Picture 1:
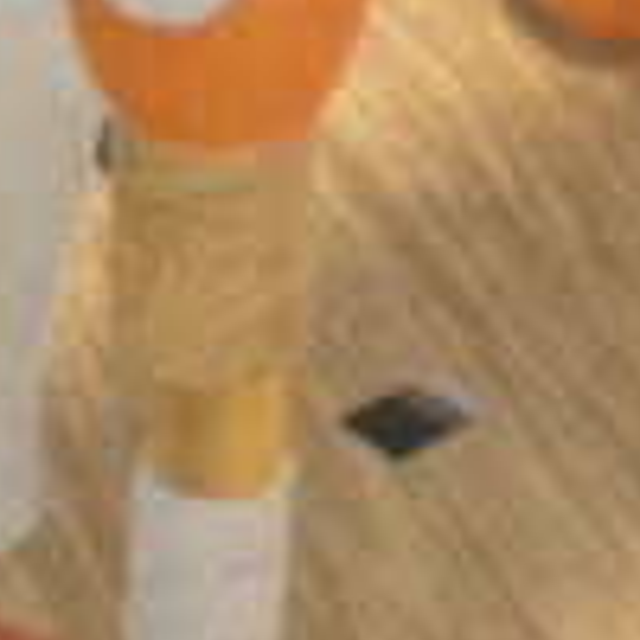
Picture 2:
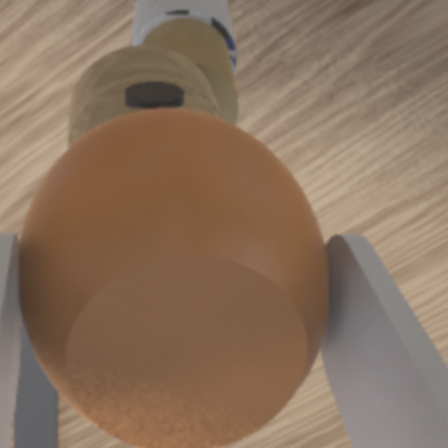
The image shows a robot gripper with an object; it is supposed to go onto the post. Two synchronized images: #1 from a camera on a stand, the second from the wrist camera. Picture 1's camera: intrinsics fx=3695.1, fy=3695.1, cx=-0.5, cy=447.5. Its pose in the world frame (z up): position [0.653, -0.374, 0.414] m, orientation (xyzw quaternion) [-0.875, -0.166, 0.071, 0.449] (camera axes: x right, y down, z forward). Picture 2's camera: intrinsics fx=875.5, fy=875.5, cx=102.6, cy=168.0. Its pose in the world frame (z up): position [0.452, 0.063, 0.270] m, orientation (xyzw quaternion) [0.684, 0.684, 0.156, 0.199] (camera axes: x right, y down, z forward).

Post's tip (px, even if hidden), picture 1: [224, 315]
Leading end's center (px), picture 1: [208, 337]
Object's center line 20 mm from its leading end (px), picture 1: [211, 215]
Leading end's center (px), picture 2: [141, 115]
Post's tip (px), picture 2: [186, 111]
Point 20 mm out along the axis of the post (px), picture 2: [188, 157]
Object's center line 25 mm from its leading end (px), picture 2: [151, 167]
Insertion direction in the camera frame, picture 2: [0.06, -0.49, 0.87]
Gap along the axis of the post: 2 mm
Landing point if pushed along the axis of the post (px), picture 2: [142, 111]
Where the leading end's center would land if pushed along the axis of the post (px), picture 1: [207, 346]

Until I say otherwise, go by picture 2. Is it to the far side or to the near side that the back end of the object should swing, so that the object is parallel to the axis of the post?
Far side

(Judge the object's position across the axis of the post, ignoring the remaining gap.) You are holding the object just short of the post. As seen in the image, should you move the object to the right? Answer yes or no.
Yes

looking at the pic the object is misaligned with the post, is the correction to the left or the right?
to the right

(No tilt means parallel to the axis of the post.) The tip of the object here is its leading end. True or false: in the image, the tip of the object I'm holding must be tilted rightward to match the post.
True

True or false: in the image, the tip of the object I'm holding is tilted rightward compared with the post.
False
